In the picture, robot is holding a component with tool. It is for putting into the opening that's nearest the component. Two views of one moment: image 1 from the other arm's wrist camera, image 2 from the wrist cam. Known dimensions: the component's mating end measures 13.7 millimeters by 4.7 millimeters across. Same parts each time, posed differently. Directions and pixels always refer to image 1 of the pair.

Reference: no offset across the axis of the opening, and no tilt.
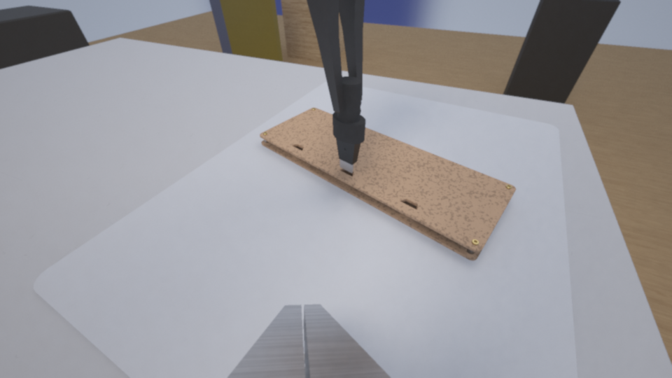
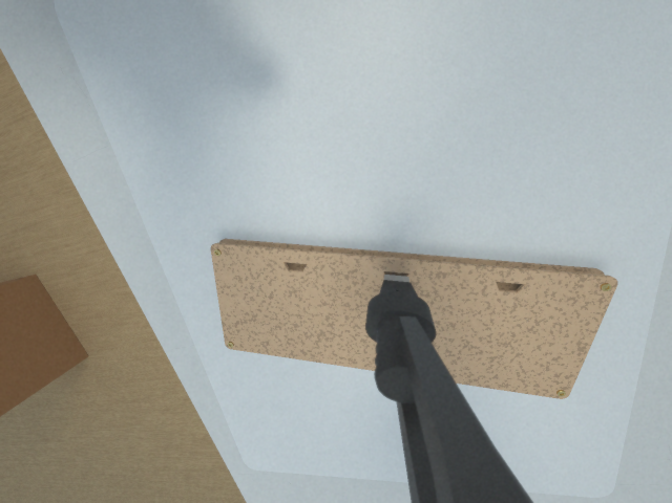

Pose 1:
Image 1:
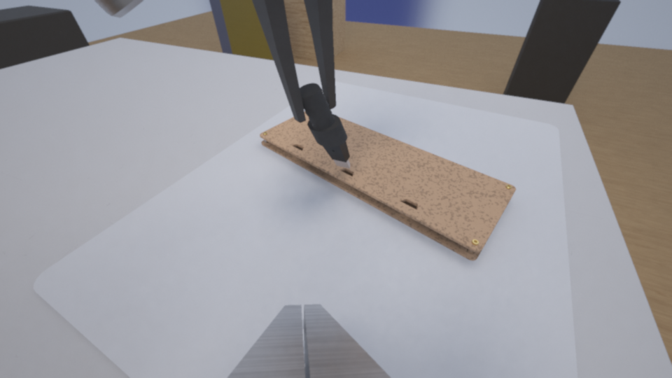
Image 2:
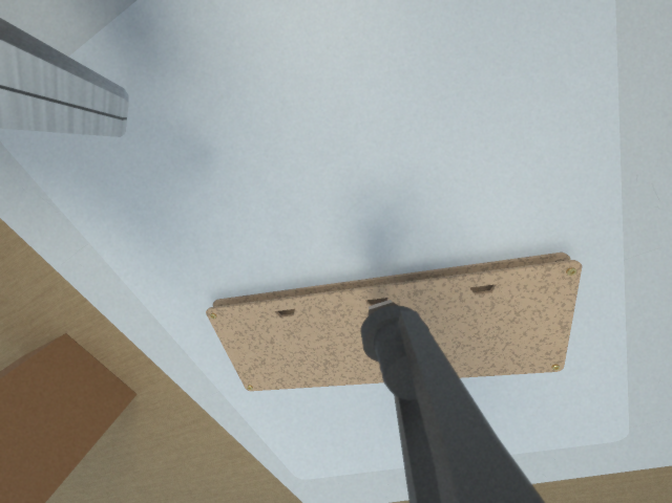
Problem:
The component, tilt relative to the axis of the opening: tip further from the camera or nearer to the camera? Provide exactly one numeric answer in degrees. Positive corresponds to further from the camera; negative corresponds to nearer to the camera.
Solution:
11.1

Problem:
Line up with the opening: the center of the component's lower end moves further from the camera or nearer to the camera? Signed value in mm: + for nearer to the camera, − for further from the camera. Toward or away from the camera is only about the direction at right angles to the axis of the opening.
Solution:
-0.7

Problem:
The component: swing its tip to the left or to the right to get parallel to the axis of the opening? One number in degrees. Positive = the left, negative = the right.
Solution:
18.7

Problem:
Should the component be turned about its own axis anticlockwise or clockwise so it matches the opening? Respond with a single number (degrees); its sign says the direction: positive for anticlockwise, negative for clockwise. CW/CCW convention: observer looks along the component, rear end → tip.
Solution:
-7.3

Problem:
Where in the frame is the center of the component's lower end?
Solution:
(344, 165)

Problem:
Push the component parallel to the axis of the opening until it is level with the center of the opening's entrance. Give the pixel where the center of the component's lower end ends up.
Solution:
(344, 172)

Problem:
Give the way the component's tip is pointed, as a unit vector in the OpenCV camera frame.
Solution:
[0.34, 0.58, 0.74]
